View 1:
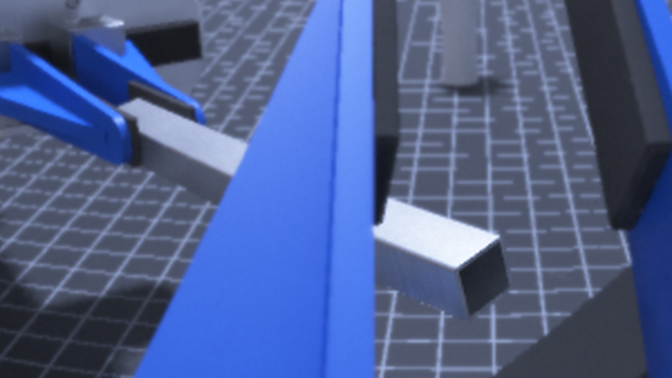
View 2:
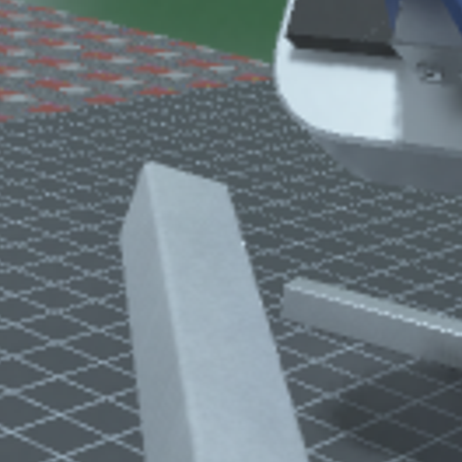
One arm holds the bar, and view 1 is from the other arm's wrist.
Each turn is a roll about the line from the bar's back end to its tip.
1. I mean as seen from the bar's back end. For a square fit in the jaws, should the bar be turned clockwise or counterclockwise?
Counterclockwise
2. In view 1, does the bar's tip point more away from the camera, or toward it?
Toward
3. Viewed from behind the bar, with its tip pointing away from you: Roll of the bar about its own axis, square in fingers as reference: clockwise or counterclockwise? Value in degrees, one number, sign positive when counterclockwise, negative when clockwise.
-13
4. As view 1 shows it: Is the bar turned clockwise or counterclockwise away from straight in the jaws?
Counterclockwise
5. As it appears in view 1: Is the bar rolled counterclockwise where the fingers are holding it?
Yes
